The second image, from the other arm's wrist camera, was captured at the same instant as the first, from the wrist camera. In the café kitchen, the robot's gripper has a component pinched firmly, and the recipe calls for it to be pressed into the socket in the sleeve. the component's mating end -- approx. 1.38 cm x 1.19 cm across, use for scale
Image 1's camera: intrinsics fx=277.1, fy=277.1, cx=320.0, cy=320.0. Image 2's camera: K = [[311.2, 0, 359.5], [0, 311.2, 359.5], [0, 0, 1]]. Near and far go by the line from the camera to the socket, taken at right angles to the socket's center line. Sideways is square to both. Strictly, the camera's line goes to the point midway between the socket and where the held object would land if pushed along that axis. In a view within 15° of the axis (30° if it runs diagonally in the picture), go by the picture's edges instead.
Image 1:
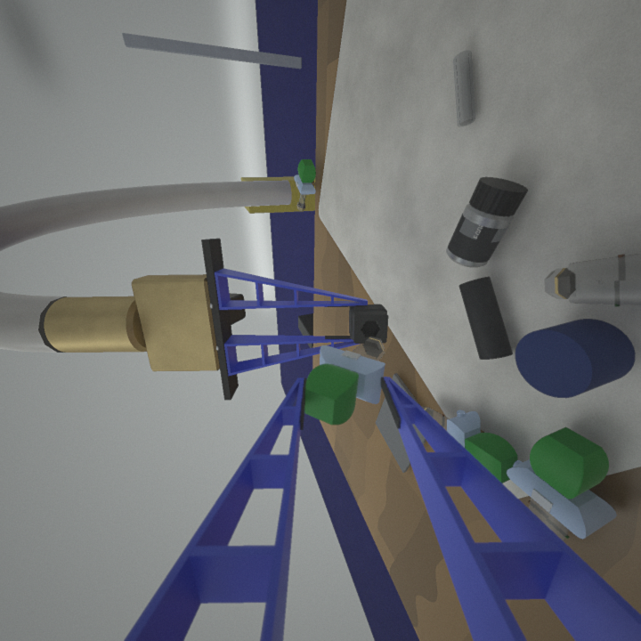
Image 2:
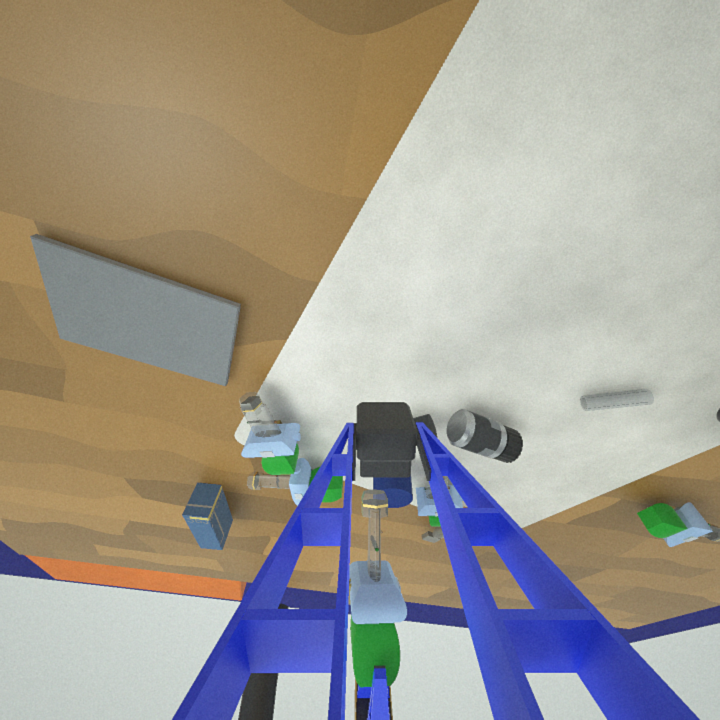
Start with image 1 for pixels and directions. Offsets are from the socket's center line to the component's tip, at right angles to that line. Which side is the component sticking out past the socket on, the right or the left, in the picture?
left

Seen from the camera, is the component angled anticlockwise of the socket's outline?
No

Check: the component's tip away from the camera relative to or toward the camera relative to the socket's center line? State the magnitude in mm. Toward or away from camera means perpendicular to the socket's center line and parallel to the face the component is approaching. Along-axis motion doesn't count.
Away, 3.6 mm

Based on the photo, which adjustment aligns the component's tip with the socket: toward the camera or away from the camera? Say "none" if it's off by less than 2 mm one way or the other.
Toward
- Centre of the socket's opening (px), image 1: [370, 329]
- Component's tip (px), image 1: [375, 344]
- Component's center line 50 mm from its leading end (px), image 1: [343, 379]
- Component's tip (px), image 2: [374, 491]
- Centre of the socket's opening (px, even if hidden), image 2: [383, 459]
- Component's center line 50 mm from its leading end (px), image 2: [373, 607]
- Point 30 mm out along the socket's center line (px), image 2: [382, 510]
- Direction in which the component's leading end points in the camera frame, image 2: [0.02, -0.98, 0.19]
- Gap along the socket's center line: 18.8 mm
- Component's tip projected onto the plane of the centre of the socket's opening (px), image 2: [375, 459]
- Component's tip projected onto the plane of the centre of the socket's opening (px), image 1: [370, 334]

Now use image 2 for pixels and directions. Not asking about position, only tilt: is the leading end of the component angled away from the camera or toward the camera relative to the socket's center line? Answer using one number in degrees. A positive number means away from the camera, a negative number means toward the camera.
30

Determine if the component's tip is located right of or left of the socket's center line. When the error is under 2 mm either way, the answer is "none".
Left

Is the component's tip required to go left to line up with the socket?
No
